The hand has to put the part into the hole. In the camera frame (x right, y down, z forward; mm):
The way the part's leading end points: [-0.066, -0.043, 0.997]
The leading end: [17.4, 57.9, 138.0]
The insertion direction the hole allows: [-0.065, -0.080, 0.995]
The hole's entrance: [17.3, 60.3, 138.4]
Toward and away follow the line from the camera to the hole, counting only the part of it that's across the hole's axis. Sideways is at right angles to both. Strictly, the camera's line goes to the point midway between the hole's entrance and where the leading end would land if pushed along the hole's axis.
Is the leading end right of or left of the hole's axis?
right
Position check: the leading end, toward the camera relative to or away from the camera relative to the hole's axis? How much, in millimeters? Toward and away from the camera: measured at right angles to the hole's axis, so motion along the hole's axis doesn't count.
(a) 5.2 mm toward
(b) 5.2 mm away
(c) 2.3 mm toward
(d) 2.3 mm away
c
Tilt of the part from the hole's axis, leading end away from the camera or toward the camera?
away
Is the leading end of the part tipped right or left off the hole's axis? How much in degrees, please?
left, 1°
